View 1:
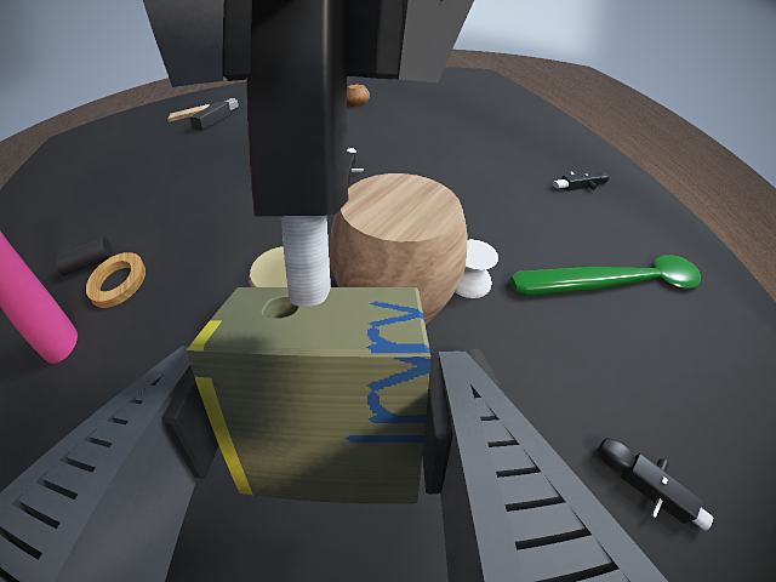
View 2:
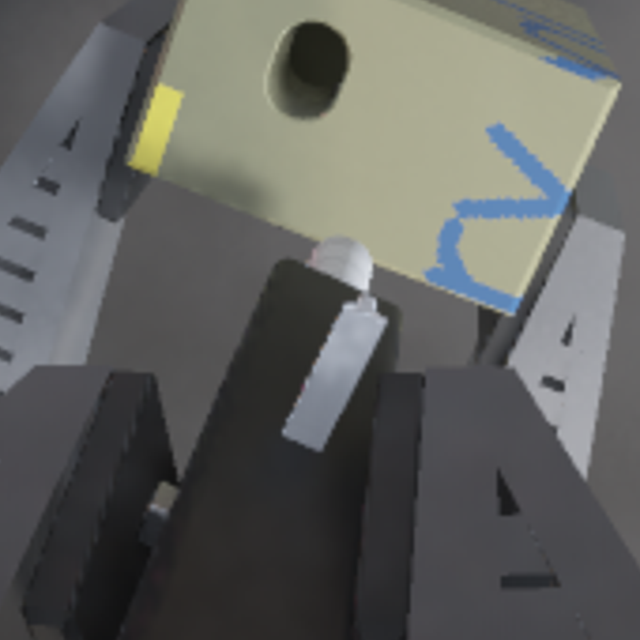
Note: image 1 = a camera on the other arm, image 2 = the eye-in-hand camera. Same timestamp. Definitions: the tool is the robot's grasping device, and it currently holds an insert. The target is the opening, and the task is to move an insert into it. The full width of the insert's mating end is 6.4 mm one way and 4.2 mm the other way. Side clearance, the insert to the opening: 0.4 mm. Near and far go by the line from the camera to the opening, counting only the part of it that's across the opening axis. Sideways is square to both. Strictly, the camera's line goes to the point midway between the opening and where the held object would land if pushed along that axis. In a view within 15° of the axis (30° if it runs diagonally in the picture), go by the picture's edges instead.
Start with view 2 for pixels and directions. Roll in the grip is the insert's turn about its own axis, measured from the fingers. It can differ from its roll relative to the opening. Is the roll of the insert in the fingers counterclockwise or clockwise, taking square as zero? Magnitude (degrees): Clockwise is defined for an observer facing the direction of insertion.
27° clockwise
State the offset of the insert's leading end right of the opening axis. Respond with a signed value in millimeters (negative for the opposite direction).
7.4
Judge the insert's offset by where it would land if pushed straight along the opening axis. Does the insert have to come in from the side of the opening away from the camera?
Yes
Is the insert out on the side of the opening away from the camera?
Yes
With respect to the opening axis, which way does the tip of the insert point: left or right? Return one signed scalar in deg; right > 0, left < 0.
0
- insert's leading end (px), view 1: [310, 294]
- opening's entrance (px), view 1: [281, 306]
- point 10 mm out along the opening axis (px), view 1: [274, 241]
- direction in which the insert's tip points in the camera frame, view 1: [0.00, 0.92, 0.40]
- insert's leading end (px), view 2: [334, 276]
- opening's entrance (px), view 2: [307, 71]
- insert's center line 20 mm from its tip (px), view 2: [291, 425]
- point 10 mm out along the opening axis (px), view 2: [283, 107]
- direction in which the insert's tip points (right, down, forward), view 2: [0.00, -0.31, 0.95]
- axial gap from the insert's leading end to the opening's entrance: 6.9 mm
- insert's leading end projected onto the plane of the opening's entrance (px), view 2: [346, 240]
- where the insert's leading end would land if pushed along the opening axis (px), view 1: [315, 346]
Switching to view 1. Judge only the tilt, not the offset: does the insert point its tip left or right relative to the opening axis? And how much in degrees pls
0°
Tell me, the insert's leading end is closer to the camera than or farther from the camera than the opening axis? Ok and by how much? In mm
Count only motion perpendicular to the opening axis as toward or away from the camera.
12.2 mm closer
